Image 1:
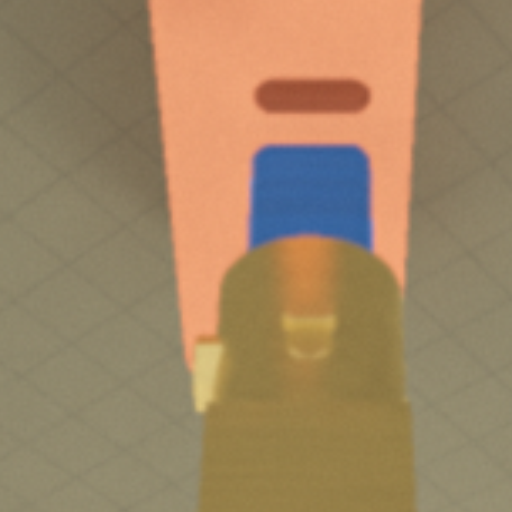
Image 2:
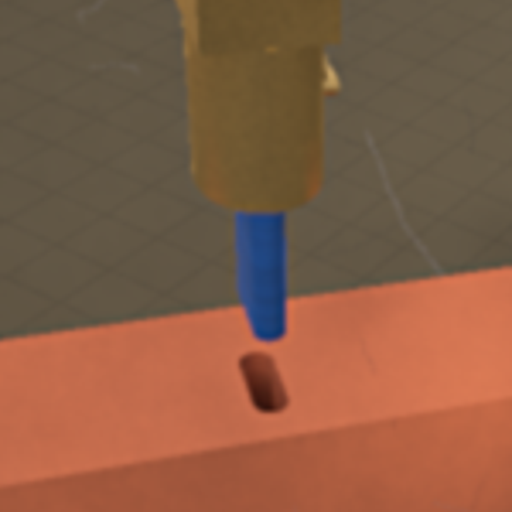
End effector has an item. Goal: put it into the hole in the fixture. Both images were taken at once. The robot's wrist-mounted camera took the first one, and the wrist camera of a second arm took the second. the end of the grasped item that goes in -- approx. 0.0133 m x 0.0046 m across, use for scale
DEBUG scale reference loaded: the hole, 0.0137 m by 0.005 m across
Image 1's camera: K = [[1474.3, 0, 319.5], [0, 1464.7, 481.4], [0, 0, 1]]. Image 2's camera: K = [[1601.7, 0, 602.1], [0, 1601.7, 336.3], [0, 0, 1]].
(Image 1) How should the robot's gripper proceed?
It's lined up and straight, so guide it straight in.
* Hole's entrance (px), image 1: (312, 96)
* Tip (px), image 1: (311, 159)
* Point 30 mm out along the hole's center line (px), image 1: (311, 272)
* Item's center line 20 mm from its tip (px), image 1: (310, 282)
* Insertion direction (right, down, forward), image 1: [0.00, -0.77, 0.63]
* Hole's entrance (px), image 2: (263, 381)
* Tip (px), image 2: (262, 313)
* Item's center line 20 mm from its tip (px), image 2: (258, 187)
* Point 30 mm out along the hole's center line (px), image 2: (258, 198)
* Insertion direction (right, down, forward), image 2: [-0.11, 0.79, 0.61]
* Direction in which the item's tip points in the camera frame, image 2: [-0.11, 0.79, 0.60]
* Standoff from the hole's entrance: 11.7 mm
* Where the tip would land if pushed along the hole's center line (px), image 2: (264, 381)
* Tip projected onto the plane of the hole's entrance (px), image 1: (311, 95)
